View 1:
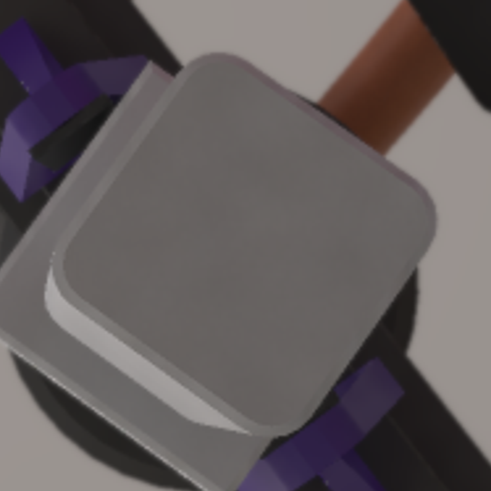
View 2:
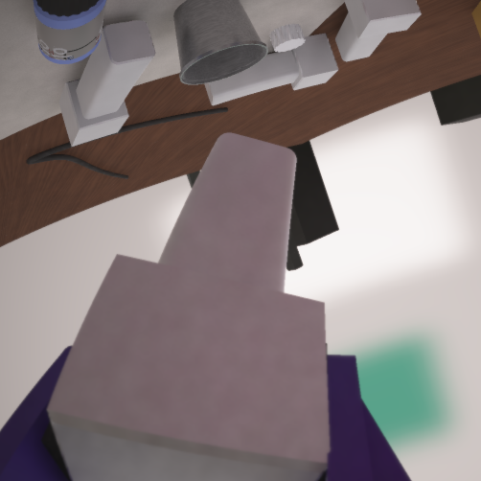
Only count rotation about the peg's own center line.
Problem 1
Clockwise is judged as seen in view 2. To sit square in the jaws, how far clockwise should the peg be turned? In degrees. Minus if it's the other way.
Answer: -17.4
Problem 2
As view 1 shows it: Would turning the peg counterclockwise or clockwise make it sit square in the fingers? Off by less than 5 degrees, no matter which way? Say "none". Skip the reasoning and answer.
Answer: Clockwise
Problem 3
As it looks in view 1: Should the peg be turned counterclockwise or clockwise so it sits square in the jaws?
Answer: Clockwise
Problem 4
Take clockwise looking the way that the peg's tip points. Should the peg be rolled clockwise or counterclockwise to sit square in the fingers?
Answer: Counterclockwise
